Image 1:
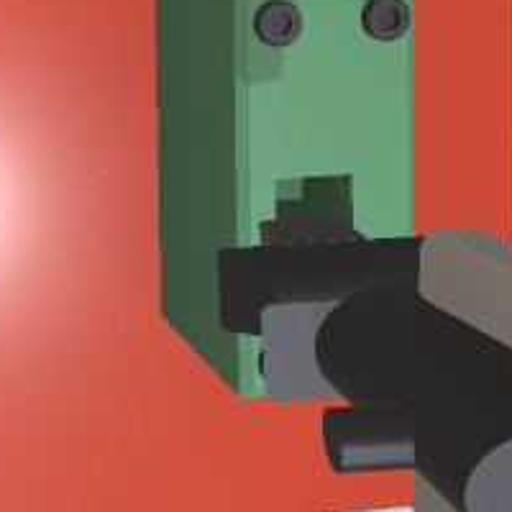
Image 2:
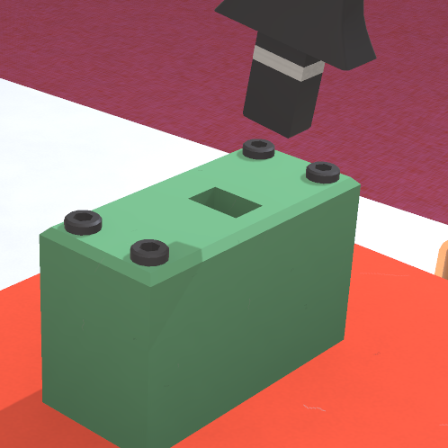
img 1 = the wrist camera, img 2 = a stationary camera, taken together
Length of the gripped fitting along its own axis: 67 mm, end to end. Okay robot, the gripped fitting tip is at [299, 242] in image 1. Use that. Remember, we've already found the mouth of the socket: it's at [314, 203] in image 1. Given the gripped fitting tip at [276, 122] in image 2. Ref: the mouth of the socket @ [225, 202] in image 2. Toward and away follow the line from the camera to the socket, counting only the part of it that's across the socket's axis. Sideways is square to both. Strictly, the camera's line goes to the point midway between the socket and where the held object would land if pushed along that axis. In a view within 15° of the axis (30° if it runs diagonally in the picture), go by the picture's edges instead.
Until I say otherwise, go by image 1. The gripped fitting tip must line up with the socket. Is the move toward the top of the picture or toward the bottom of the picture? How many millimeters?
Up, 5.5 mm

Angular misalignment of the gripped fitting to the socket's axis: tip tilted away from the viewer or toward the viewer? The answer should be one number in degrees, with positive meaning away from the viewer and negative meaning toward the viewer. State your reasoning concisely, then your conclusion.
If it were straight, the gripped fitting would be seen about 29° from end-on
It's seen about 22° from end-on
Its tail end leans 29 - 22 = 7° toward the viewer, so its tip points away from the viewer
So: 7

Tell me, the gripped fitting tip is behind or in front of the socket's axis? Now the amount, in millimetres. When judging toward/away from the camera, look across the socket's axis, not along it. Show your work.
Image 1: tip at [299, 242], socket at [314, 203]
Image 2: tip at [276, 122], socket at [225, 202]
Let g be the gap along the axis, d the offset away from image 1's camera, and s the offset downward in image 1
s ≈ 5.5 mm
In image 1 it looks 0.7 mm out along the axis: 0.48 g + 0.88 d - 0.03 s = 0.7
In image 2 it looks 14.3 mm out along the axis: 0.91 g + 0.4 d + 0.13 s = 14.3
Solving: g = 19.1 mm, d = -9.4 mm
So: In front, 9.4 mm

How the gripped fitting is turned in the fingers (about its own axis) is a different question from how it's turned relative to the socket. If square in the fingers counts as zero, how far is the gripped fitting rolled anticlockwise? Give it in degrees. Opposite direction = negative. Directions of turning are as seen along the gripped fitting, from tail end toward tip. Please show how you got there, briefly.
Across its tip, its midline runs from [261, 244] to [337, 239]
Square in the fingers, that would run from [260, 241] to [337, 242]
So it's rolled about 4° anticlockwise
So: 4

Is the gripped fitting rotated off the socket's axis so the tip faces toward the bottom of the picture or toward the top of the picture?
Up

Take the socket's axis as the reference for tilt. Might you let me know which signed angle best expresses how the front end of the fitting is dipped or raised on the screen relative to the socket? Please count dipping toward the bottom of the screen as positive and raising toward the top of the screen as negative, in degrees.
-4°
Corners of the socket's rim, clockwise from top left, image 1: [275, 179], [352, 174], [352, 227], [275, 232]
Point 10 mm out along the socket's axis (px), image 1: [346, 221]
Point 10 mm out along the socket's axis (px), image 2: [228, 152]
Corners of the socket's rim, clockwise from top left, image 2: [187, 198], [215, 186], [262, 205], [235, 218]
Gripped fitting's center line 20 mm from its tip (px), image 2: [297, 15]
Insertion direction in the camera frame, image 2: [-0.04, 0.89, 0.46]
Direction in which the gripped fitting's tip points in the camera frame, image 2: [-0.14, 0.83, 0.55]
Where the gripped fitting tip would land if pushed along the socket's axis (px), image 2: [268, 221]
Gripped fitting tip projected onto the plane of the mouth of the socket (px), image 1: [241, 204]

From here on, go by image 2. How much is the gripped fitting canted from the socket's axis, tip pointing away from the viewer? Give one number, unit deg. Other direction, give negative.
6

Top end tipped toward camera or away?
toward
